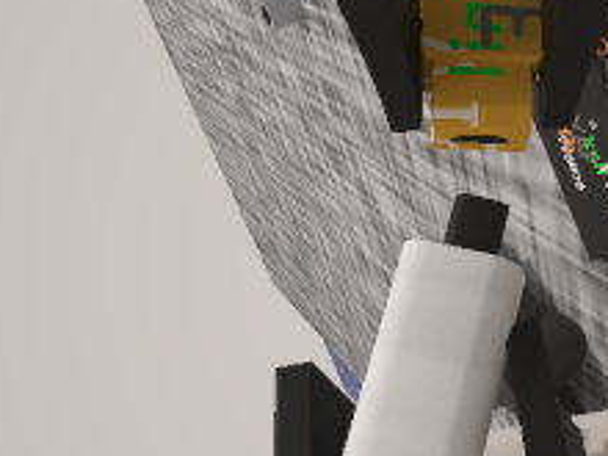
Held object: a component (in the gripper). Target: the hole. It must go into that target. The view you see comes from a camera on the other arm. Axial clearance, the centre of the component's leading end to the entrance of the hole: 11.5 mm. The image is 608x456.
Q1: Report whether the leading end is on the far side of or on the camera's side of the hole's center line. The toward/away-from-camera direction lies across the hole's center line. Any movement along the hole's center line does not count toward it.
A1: camera's side

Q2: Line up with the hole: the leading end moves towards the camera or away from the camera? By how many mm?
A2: 7.5 mm away

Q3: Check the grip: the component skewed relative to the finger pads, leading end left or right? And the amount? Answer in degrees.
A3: 23 degrees right

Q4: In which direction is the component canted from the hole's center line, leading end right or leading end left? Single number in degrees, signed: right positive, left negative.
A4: 15

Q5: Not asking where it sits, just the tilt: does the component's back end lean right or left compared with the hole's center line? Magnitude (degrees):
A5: 15 degrees left

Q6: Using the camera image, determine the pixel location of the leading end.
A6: [483, 198]

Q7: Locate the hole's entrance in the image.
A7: [480, 139]

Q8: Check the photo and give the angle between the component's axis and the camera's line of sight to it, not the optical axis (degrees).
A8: 69

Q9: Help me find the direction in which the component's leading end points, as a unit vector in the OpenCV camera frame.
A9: [0.24, -0.93, 0.27]

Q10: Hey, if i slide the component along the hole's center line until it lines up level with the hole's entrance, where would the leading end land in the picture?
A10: [481, 111]

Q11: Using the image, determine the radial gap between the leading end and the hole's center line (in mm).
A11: 7.5
